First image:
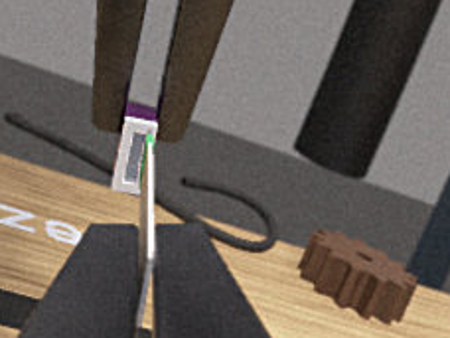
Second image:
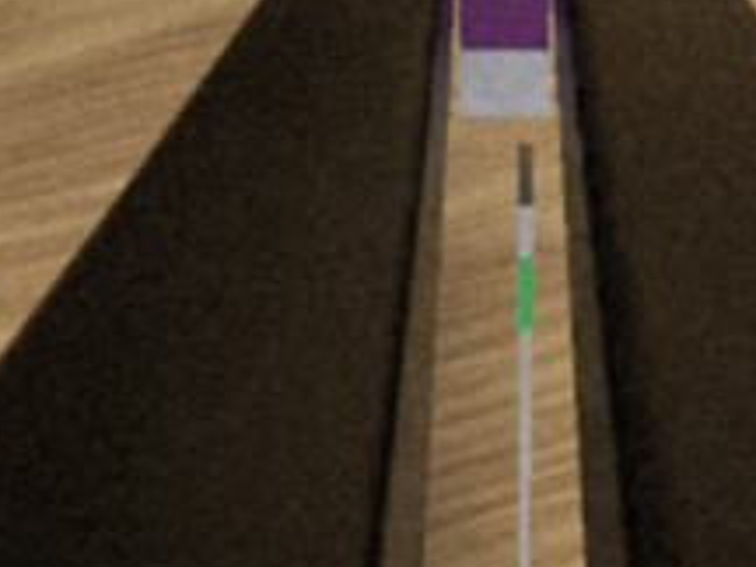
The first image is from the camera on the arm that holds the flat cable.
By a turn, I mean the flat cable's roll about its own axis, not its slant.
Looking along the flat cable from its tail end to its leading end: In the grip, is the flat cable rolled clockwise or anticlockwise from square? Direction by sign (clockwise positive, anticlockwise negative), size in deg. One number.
9
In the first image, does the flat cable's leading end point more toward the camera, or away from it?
away
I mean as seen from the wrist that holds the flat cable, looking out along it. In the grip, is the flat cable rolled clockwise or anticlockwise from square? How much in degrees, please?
clockwise, 9°
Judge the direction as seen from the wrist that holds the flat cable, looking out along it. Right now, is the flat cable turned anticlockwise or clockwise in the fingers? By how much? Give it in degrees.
clockwise, 9°
